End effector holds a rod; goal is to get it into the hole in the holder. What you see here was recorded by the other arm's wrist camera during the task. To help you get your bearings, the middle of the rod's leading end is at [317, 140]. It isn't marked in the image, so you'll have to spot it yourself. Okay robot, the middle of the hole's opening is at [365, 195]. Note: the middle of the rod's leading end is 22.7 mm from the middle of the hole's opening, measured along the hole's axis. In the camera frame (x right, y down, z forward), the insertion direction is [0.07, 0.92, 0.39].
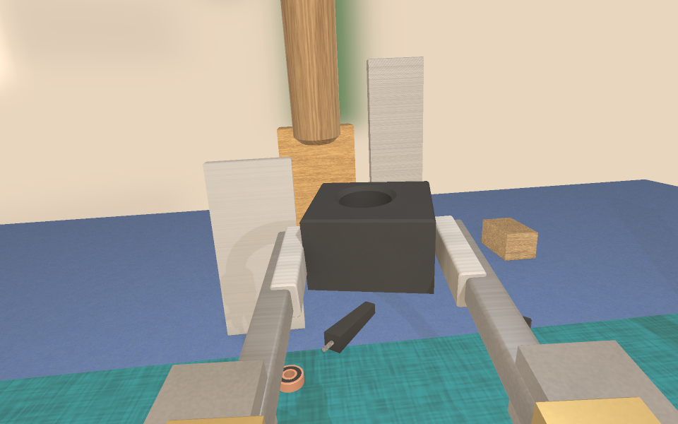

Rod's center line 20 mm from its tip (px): [312, 75]
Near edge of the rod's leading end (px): [316, 145]
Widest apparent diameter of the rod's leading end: 34 px
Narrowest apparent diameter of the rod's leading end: 8 px
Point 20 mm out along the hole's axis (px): [362, 141]
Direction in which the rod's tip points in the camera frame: [0.04, 0.91, 0.42]
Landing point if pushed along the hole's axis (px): [323, 205]
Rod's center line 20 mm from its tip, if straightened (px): [310, 75]
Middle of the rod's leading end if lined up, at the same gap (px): [361, 133]
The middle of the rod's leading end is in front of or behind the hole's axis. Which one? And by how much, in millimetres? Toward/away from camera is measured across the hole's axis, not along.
6.5 mm in front
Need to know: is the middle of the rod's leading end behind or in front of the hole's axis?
In front
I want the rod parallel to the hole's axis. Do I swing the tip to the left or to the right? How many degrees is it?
2 degrees right
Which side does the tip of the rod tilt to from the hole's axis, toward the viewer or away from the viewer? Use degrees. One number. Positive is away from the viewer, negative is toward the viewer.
1
